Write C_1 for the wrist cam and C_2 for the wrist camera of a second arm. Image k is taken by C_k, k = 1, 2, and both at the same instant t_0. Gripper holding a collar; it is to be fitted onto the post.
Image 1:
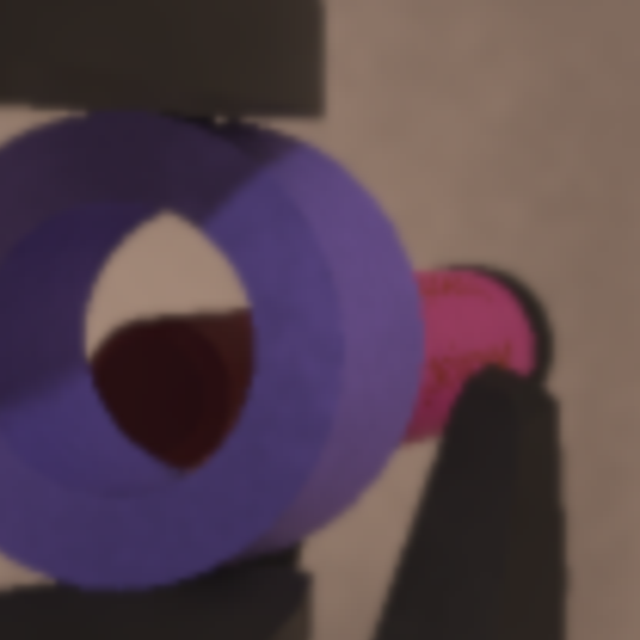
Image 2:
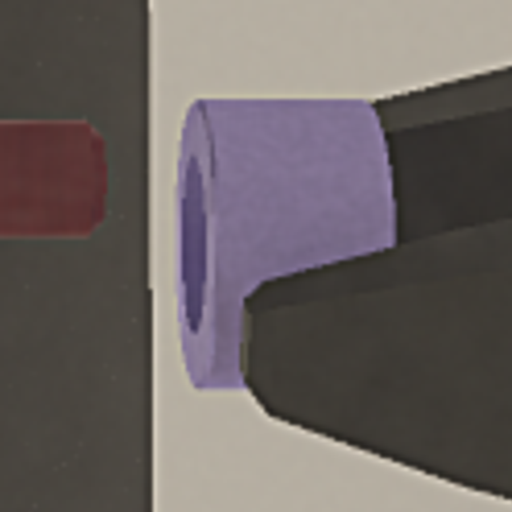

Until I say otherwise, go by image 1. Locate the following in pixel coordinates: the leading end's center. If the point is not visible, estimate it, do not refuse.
[214, 339]
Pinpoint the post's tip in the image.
[147, 397]
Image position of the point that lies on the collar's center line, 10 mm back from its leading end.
[122, 348]
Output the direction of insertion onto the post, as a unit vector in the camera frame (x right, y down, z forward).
[0.16, 0.01, 0.99]
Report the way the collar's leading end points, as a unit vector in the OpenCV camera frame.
[0.16, 0.01, 0.99]
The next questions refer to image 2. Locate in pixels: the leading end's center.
[193, 244]
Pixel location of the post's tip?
[102, 179]
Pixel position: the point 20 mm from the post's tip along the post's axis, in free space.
[424, 180]
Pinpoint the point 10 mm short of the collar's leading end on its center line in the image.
[348, 244]
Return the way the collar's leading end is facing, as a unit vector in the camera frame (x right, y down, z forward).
[-1.00, 0.00, -0.02]
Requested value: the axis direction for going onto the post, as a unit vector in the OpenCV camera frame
[-1.00, 0.00, -0.01]
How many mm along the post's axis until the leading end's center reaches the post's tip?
6 mm
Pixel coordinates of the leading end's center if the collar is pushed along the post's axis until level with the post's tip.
[95, 243]
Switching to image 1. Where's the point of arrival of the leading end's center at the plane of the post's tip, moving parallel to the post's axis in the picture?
[265, 333]
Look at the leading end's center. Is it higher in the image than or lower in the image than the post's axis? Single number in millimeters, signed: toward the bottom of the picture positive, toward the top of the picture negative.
-2
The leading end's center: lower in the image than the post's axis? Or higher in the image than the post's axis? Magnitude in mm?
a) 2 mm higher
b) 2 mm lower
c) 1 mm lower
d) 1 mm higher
a
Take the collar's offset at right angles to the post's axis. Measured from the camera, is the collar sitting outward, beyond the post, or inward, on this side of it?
Inward
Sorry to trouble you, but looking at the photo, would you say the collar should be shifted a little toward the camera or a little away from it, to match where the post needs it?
away
